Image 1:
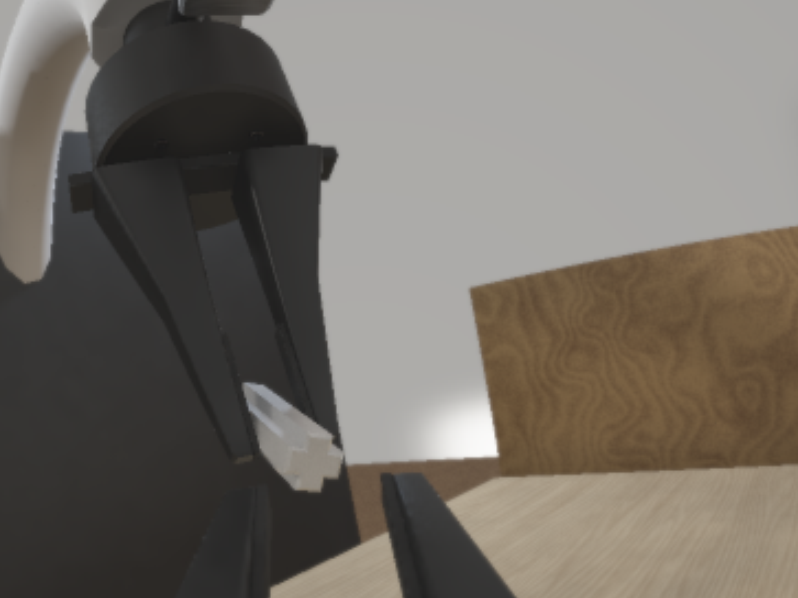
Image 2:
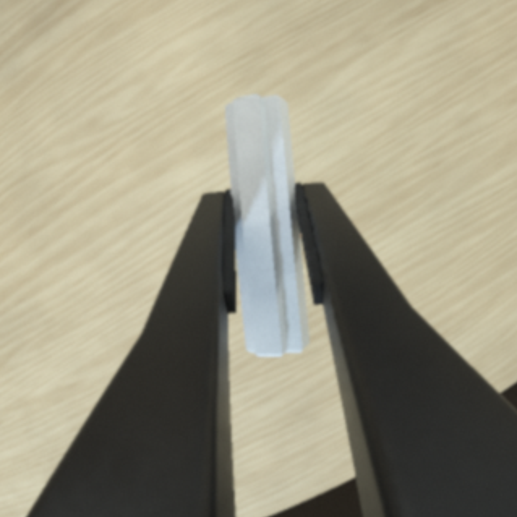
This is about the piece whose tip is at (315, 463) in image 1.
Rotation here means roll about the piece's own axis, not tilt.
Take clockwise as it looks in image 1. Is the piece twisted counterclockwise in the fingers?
no
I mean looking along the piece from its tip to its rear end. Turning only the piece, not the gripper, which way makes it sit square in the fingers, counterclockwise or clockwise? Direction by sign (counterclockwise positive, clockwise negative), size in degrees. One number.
+20
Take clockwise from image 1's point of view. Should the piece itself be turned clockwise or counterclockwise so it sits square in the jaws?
counterclockwise
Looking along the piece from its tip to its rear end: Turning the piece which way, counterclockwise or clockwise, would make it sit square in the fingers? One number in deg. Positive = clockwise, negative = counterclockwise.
-20
